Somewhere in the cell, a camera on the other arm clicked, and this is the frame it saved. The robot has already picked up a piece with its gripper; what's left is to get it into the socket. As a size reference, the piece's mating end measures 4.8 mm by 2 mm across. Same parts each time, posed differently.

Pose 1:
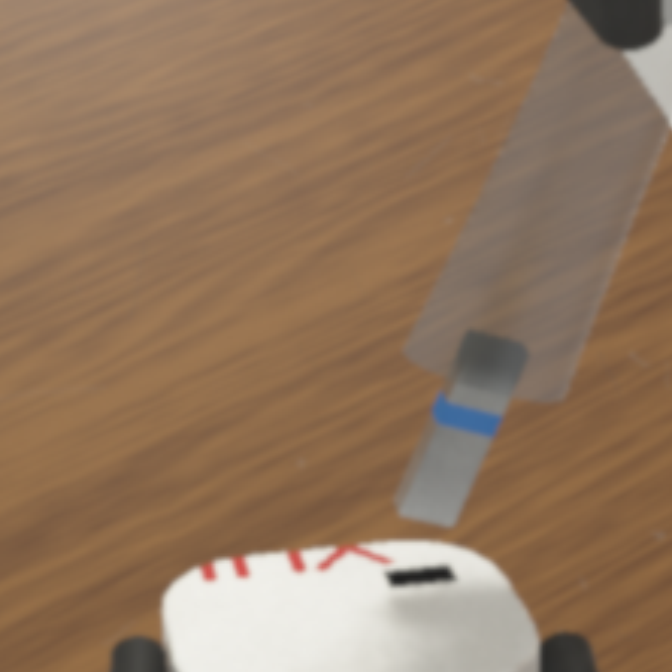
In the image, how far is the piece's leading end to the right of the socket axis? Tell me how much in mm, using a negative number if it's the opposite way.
+0.3
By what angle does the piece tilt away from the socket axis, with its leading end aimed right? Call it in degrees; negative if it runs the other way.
-21
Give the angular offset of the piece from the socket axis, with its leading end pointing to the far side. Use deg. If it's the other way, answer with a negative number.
+2

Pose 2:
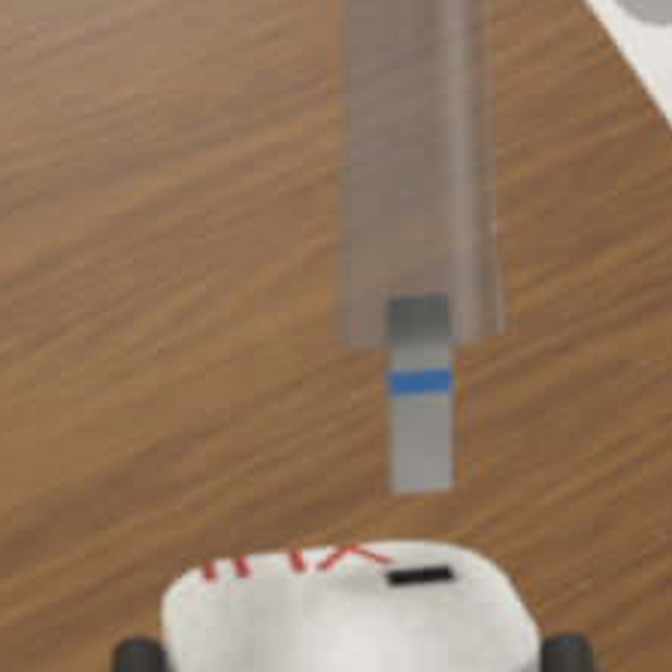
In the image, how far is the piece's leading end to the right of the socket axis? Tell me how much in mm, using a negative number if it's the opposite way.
+0.1
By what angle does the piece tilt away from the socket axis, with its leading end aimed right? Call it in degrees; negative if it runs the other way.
0
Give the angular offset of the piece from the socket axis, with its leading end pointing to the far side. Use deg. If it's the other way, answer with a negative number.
0

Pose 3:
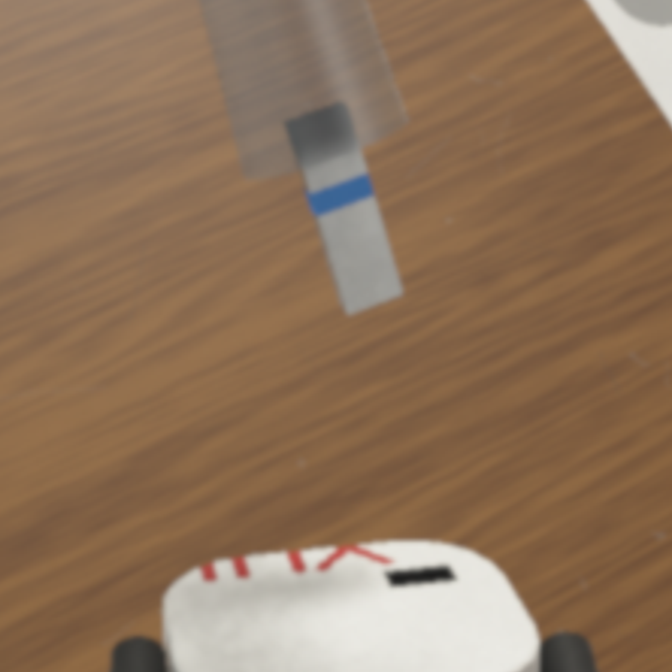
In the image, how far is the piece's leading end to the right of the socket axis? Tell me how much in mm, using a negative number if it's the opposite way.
-3.6
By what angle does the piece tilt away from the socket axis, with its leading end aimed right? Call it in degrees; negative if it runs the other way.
+15
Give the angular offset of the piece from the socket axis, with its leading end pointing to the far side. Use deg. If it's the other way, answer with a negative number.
+3

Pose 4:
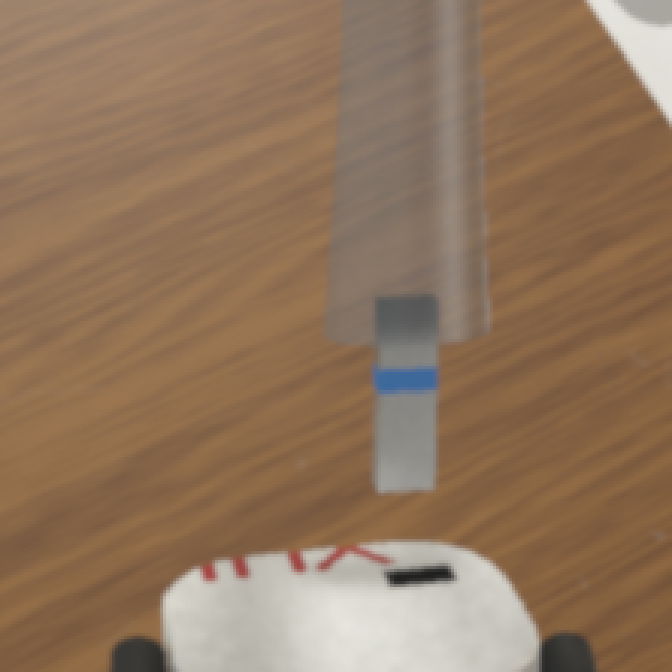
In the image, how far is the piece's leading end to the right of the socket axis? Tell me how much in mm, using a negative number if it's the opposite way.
-1.3
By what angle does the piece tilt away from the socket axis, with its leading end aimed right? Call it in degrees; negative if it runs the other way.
-2
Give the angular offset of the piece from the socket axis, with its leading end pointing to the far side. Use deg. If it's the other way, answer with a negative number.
-3

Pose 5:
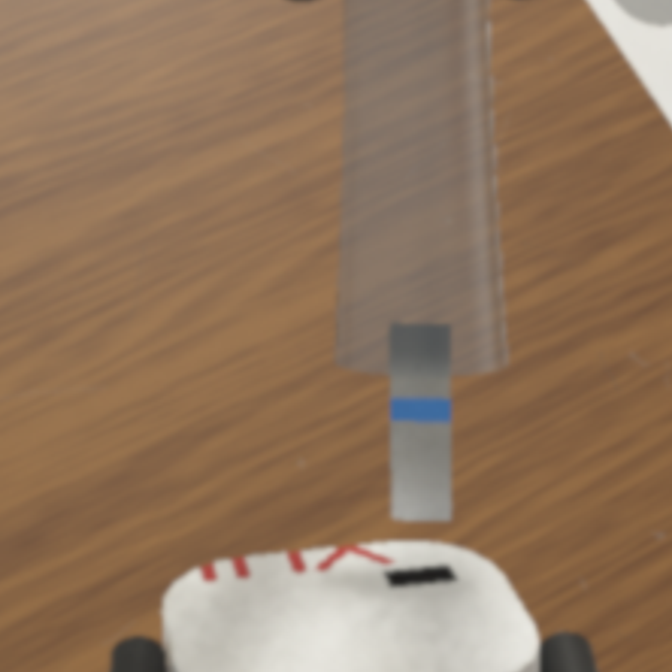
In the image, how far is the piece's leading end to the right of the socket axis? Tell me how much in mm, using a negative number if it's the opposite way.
+0.2
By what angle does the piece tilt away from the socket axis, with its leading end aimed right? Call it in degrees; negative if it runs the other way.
0
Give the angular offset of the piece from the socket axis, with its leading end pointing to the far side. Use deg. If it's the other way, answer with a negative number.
-2
